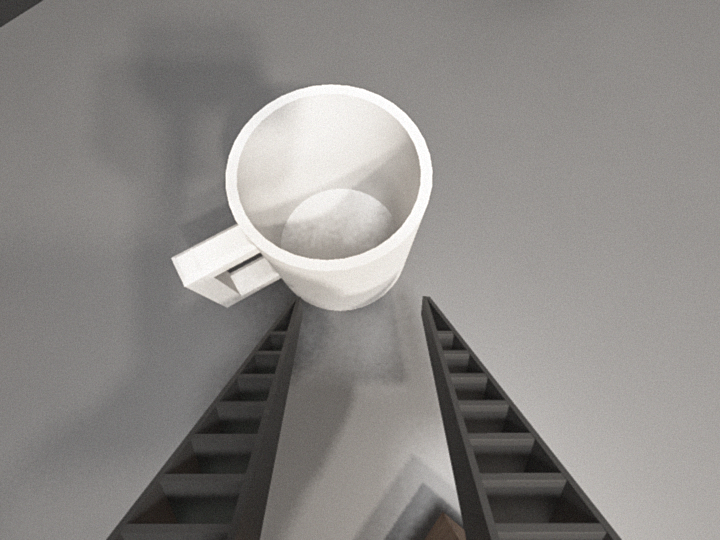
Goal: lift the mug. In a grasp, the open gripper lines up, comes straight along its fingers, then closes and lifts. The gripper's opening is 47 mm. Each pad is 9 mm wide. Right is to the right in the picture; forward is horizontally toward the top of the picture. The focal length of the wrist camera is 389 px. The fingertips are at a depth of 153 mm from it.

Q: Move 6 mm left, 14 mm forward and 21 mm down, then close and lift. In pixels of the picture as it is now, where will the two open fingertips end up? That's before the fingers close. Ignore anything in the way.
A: (297, 284) and (401, 284)

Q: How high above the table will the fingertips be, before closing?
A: 24 mm

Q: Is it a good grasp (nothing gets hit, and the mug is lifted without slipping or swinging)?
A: No.
